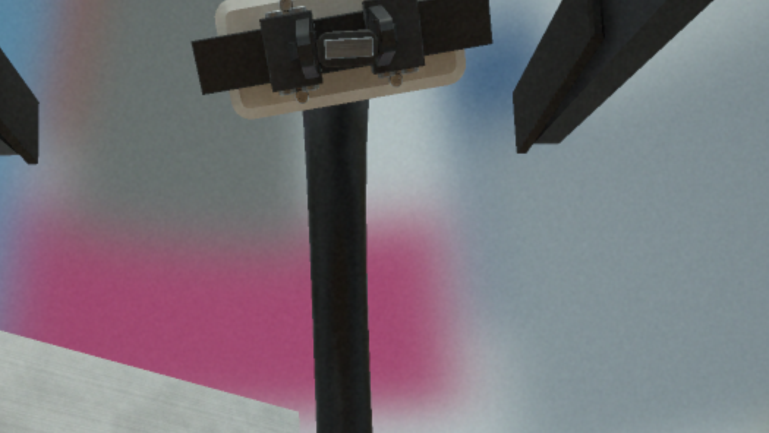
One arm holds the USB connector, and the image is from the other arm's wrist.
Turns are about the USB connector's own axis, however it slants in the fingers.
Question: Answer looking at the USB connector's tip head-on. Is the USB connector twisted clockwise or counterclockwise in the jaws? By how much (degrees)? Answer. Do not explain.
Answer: clockwise, 6 degrees
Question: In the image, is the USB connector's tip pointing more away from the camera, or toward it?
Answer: toward
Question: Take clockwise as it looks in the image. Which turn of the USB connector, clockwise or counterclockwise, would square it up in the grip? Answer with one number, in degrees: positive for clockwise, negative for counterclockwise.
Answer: -6
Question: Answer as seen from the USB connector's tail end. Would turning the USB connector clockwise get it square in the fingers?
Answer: yes
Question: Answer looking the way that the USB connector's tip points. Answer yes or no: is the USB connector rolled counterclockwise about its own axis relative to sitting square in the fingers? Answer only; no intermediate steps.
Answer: yes
